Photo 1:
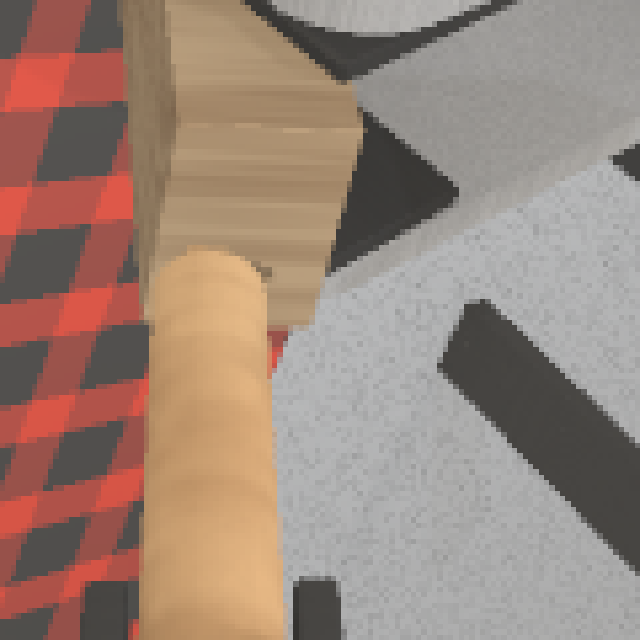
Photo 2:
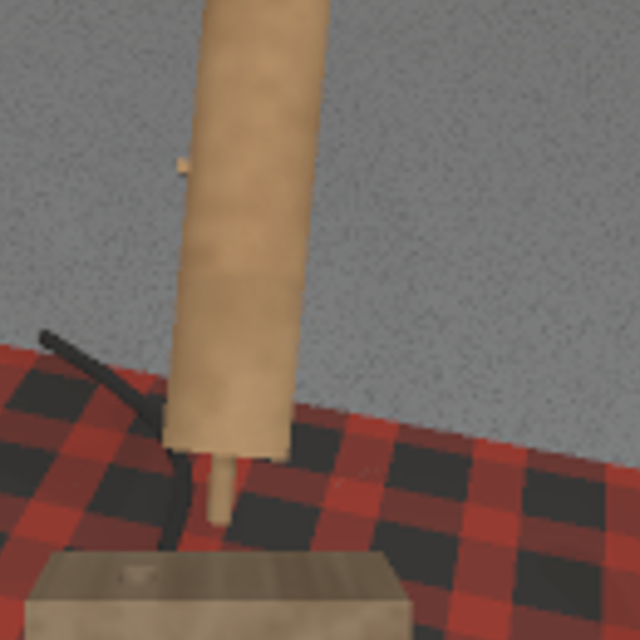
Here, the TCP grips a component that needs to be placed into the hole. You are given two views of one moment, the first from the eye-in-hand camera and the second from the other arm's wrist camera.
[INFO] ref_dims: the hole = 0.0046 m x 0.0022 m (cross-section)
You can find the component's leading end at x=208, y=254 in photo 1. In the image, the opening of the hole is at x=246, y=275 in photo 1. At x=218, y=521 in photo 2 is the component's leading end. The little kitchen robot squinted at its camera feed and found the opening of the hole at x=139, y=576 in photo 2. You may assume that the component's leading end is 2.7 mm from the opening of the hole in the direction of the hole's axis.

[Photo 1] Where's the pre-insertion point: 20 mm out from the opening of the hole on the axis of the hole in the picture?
x=274, y=475
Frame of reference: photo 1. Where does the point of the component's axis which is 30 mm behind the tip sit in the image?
x=211, y=559
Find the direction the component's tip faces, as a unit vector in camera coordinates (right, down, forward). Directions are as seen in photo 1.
[-0.02, -0.52, 0.85]
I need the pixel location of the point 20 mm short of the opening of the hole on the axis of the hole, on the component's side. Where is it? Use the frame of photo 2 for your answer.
x=140, y=265
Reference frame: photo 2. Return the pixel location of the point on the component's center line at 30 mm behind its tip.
x=259, y=87
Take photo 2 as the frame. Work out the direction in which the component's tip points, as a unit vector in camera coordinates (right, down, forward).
[-0.10, 0.98, -0.15]
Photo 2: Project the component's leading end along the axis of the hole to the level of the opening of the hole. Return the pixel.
x=218, y=562
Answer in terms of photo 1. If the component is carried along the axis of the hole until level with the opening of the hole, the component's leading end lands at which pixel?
x=205, y=230
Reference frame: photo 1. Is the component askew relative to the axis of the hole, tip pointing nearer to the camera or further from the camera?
Further
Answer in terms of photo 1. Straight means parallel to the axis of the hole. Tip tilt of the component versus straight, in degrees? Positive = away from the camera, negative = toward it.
+6.6°
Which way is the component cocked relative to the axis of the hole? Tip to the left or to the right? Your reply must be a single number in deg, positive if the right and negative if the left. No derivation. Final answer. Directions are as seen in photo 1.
3.9
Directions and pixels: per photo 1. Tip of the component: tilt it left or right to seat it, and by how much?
Left by 3.9°
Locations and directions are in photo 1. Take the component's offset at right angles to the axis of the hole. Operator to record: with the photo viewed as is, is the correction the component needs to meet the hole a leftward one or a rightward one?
Rightward
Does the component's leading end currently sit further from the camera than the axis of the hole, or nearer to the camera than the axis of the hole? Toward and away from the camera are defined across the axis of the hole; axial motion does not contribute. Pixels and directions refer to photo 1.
Nearer
